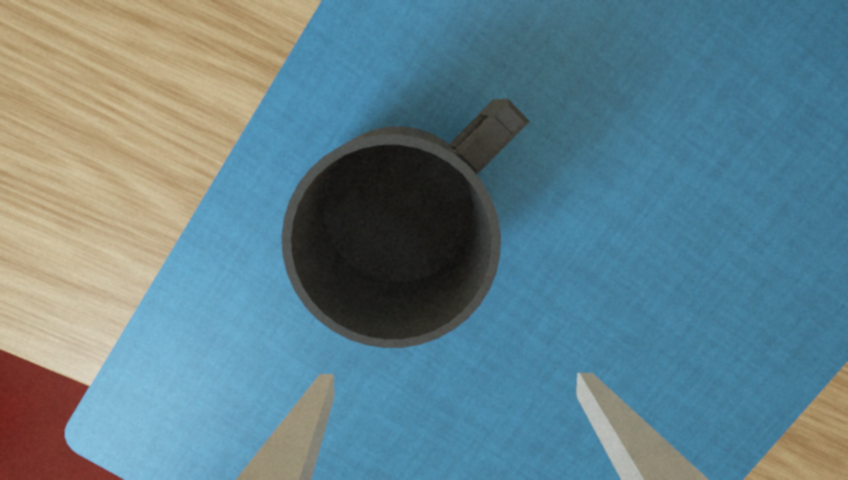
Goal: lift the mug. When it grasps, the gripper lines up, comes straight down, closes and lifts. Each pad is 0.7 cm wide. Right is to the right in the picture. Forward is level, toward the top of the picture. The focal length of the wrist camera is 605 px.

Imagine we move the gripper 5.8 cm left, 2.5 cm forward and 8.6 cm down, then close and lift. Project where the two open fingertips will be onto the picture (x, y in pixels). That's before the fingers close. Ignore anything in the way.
(215, 228) and (381, 228)

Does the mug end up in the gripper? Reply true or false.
true

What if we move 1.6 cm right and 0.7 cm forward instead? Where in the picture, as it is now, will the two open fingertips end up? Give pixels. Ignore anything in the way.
(391, 361) and (636, 360)

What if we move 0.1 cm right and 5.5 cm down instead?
(357, 315) and (541, 314)

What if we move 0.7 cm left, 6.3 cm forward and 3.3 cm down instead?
(317, 143) and (536, 143)
